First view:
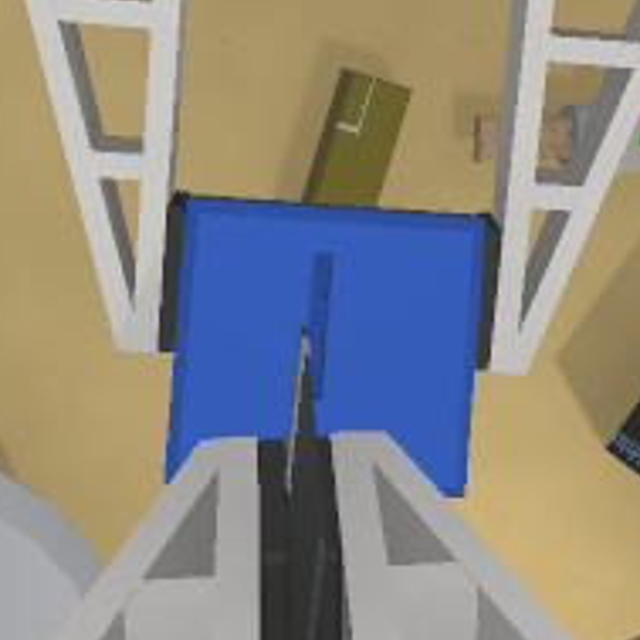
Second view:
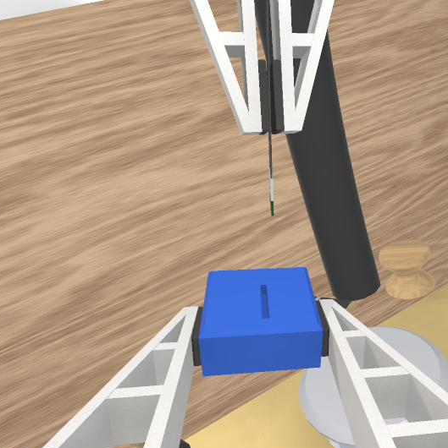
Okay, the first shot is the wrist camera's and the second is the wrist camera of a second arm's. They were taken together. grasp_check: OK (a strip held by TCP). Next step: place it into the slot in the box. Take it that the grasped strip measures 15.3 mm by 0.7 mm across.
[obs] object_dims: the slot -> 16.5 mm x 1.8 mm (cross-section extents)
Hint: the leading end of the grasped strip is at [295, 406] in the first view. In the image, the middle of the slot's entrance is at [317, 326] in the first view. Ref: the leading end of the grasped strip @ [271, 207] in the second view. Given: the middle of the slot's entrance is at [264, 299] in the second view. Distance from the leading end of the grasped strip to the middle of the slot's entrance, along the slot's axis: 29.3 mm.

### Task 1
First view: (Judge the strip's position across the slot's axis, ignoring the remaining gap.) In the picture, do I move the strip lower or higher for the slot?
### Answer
Move it higher in the picture.
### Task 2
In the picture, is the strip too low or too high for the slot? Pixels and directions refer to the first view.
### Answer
It's too low in the picture.
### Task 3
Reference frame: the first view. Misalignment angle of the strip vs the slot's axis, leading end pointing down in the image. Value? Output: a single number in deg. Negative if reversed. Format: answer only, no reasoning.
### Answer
-7
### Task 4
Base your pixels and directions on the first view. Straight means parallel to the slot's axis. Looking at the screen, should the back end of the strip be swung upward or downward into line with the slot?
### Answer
upward
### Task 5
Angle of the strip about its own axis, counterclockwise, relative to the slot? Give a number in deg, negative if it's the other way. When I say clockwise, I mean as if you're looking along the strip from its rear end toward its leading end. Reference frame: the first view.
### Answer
-2
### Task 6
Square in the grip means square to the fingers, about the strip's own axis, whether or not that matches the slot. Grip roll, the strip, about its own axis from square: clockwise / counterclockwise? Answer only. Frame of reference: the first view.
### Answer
Clockwise
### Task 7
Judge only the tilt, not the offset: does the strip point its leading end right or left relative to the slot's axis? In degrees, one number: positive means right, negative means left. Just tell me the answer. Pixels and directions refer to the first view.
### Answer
0
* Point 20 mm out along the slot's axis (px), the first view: [322, 349]
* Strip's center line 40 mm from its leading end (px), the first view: [304, 573]
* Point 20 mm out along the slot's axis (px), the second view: [263, 243]
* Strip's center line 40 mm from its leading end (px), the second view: [267, 52]
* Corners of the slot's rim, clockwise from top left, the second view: [260, 284], [266, 284], [269, 317], [262, 317]
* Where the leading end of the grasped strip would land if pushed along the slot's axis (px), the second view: [271, 291]
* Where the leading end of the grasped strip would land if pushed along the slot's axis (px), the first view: [292, 362]
